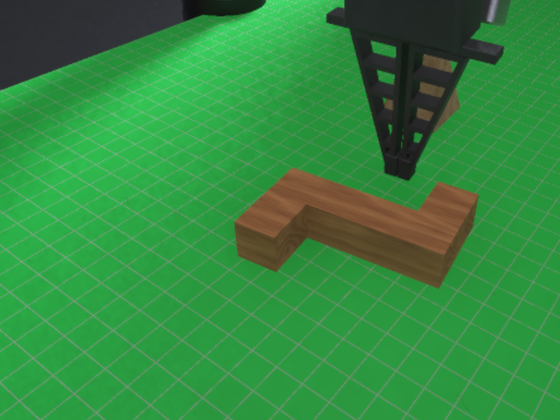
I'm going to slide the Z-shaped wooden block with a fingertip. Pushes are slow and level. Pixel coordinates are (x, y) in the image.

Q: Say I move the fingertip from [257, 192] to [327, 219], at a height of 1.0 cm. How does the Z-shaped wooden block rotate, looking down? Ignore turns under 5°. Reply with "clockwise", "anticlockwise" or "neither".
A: neither
